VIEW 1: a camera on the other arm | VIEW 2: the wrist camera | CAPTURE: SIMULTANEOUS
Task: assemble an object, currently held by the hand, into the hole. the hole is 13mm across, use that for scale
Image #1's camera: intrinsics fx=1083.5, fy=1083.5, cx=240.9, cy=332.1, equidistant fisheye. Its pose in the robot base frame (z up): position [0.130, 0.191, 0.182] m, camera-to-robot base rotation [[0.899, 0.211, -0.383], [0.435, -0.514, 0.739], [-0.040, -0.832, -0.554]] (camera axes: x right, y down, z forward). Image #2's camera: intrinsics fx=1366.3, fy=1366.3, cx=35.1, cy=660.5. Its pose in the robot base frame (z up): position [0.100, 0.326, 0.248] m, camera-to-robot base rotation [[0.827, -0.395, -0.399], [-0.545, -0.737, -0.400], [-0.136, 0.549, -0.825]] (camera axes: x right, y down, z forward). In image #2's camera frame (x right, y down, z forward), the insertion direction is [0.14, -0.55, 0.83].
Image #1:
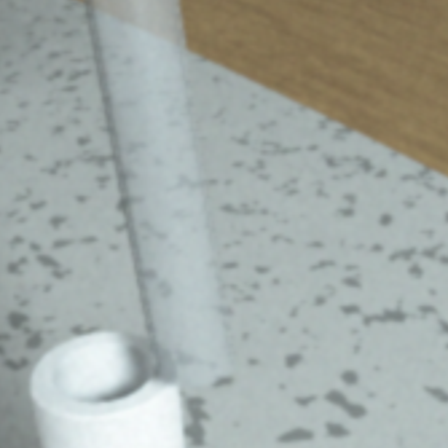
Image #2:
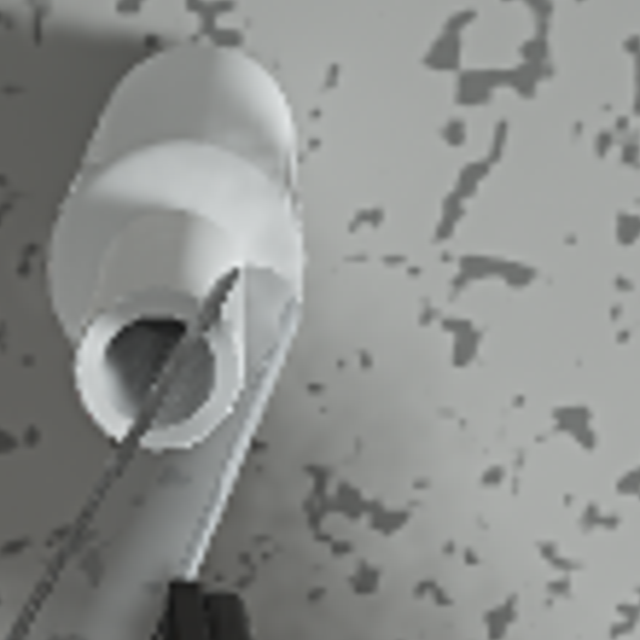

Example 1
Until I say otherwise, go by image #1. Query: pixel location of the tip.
(196, 366)

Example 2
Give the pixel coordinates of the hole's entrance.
(102, 372)

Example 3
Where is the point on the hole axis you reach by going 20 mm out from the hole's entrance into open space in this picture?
(83, 232)

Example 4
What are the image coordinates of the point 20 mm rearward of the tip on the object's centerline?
(168, 211)

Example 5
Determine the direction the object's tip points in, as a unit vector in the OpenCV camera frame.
[0.14, 0.89, 0.44]

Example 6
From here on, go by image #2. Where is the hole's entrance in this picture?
(157, 373)

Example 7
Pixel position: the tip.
(251, 312)

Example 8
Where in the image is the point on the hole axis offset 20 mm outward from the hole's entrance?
(144, 449)

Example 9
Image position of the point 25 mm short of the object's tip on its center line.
(204, 408)

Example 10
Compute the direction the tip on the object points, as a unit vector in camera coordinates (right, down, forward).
[0.30, -0.55, 0.78]

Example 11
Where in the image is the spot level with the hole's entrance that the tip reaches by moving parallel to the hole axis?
(251, 302)

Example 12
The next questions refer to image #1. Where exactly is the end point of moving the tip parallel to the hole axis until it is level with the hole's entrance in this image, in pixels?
(197, 387)

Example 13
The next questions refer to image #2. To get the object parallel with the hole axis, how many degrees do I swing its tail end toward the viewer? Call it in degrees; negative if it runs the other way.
1

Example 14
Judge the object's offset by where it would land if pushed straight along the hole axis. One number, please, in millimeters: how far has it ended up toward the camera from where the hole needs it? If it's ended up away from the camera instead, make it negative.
+8.7 mm

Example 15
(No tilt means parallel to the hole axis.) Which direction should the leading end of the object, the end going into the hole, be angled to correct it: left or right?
left
